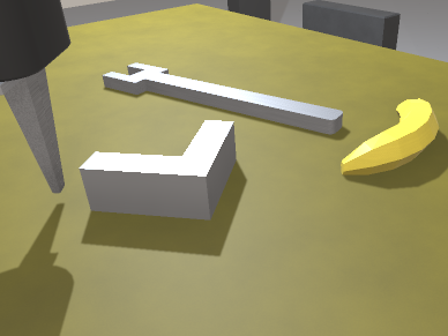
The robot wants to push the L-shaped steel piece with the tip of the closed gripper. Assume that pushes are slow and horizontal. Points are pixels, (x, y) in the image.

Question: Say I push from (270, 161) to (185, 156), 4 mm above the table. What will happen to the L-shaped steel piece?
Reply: It slides, and turns counterclockwise by about 35° (seen from above).
